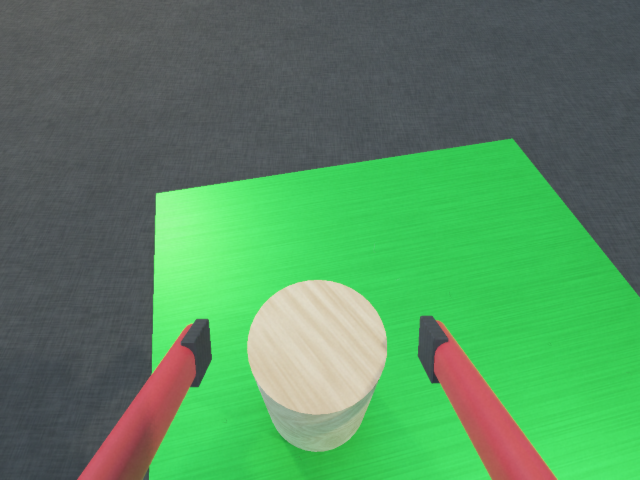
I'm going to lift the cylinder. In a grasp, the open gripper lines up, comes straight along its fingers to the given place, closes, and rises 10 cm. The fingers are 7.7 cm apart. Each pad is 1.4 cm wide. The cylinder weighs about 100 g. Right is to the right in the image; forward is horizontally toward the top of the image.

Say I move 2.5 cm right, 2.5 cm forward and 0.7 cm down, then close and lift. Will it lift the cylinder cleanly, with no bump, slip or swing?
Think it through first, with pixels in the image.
Open fingertips: (284, 289) and (465, 287)
Their height above the table: 7.5 cm
Way in: a finger hits the cylinder at (280, 323).
Answer: No.

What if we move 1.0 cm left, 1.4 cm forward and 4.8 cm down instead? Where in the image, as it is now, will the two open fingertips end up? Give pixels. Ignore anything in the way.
(215, 350) and (372, 348)

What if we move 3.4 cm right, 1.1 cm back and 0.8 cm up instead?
(300, 361) and (526, 358)

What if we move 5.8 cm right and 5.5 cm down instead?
(356, 384) and (514, 381)

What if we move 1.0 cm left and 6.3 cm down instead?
(219, 388) and (373, 386)

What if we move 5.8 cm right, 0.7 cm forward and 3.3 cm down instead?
(359, 352) and (529, 350)

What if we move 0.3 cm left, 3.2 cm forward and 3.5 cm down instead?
(231, 306) and (387, 304)

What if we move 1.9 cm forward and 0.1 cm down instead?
(219, 293) and (410, 291)

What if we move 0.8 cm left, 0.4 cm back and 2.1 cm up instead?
(170, 325) and (409, 322)
